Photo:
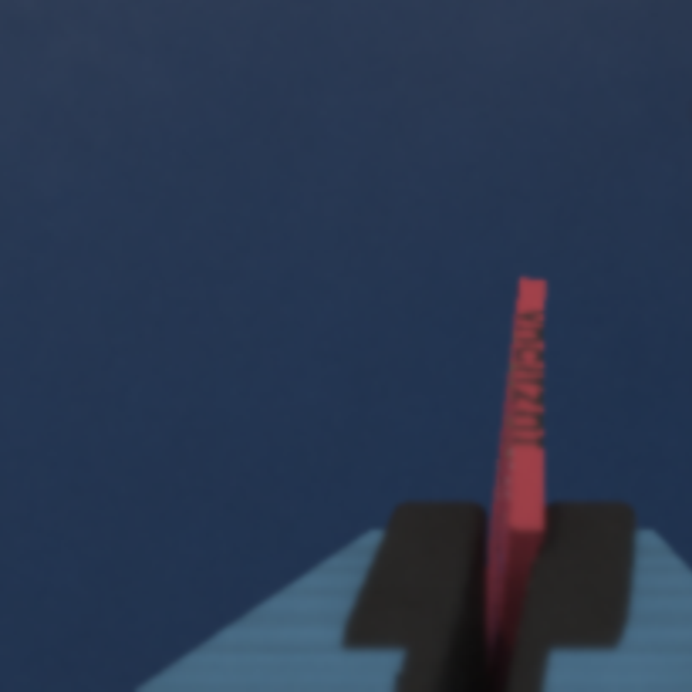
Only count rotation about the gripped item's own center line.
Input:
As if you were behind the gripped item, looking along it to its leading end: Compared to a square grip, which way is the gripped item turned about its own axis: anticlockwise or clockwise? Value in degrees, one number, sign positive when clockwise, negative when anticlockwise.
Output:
7

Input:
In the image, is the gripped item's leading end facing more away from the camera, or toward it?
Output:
Away
